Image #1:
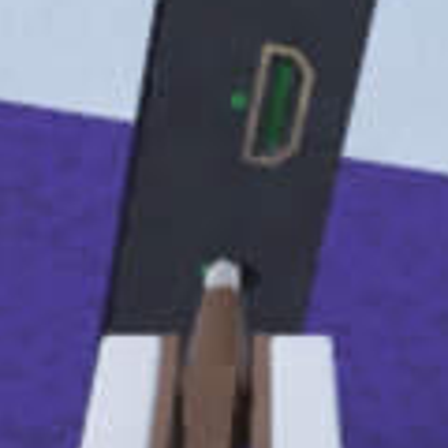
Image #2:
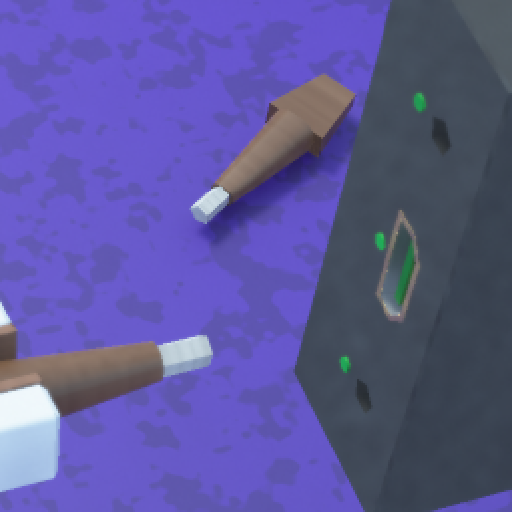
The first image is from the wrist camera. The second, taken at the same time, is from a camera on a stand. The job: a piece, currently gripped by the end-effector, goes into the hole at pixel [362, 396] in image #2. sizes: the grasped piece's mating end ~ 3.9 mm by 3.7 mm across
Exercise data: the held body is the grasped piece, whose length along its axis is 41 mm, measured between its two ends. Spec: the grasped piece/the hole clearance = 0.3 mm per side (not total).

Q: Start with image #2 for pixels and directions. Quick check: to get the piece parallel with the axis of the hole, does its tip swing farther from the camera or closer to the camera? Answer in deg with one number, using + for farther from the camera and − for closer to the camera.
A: 0

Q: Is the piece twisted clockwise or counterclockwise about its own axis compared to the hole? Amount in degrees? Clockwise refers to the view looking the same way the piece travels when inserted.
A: Can't tell exactly from this view: somewhere between 1° counterclockwise and 31° counterclockwise. I'd look again from closer, or from another side.

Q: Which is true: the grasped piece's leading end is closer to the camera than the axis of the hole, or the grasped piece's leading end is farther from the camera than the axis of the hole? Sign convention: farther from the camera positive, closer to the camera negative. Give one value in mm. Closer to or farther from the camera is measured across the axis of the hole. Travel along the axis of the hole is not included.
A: -8.1

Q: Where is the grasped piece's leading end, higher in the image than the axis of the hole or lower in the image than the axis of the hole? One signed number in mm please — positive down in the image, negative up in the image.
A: -10.1

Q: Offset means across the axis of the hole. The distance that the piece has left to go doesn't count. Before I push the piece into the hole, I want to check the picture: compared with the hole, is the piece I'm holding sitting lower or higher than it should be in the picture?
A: higher

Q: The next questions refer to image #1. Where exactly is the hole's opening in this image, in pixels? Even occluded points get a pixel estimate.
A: (243, 277)

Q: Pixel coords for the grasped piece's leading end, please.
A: (223, 273)

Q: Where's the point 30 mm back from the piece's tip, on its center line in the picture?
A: (215, 436)

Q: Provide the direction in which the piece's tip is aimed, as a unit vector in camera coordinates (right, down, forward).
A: [0.00, -0.34, 0.94]

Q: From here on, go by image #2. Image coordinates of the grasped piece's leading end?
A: (206, 349)

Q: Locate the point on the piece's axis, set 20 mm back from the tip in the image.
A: (50, 387)

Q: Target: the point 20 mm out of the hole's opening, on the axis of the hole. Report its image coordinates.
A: (215, 433)

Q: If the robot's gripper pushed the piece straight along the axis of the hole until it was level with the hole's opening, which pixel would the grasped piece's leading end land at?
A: (365, 310)

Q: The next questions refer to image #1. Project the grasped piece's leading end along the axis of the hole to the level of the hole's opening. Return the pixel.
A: (227, 190)
